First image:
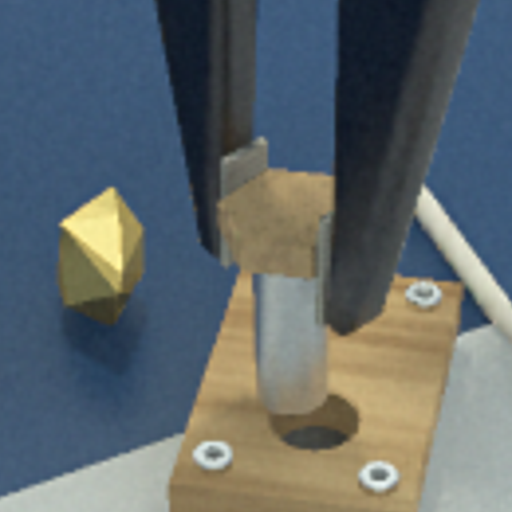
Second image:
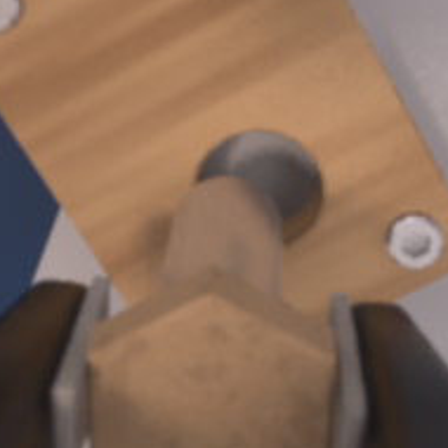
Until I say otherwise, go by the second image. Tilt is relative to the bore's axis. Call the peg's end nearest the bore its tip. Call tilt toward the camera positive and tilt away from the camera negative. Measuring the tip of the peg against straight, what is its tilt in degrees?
+1.5°
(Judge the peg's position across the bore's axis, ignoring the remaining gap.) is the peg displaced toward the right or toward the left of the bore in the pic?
toward the left
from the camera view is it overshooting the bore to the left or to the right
to the left
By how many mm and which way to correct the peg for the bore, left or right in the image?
3.0 mm right
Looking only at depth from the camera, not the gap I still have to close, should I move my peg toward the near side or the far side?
Toward the near side.
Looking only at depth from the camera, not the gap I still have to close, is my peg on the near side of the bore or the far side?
It's on the far side.
